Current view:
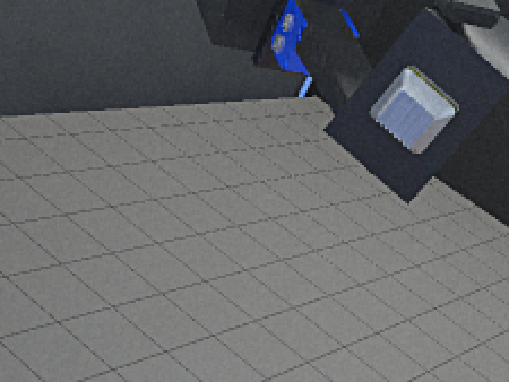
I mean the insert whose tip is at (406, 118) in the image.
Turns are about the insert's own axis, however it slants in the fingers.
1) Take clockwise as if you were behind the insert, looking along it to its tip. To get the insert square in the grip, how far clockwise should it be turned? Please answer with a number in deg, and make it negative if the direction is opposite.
13.4
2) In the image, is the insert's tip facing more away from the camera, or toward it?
Toward
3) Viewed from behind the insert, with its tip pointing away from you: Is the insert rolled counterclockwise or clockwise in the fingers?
Counterclockwise
